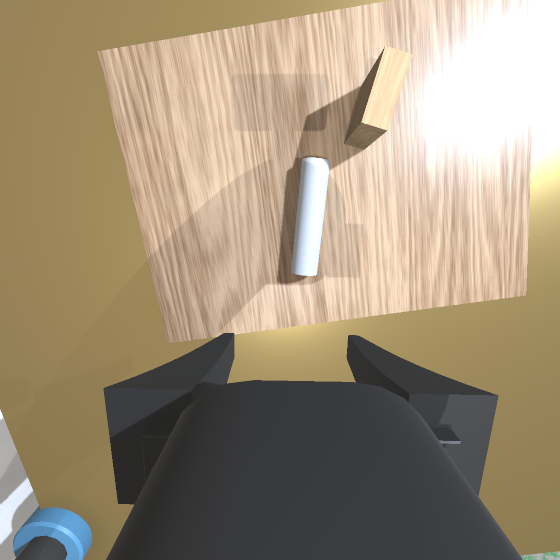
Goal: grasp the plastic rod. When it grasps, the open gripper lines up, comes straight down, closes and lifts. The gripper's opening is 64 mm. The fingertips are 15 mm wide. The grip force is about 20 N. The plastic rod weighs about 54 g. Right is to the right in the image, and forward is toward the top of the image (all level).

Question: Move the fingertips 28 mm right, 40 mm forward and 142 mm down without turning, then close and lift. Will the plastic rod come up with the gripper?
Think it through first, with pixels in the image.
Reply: Open fingertips: [283, 247] and [345, 248]
Their height above the table: 10 mm
Way in: clear.
The fingers overlap it by 17 mm from their tips.
Width at the pads: 26 mm
Once gripped, the pads press on it head-on.
Weight: about 54 g
Center of mass: [309, 219], 29 mm horizontally from the middle of where it's gripped
The pads can hold that.
Answer: Yes.

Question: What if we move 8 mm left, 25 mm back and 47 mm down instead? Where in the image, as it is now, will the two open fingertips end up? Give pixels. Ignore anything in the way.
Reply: [234, 349] and [320, 350]

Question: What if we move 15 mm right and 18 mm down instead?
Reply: [263, 332] and [365, 334]

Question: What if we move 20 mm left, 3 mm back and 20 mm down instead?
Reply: [208, 334] and [308, 336]

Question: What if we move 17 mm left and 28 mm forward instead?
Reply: [201, 296] and [317, 299]
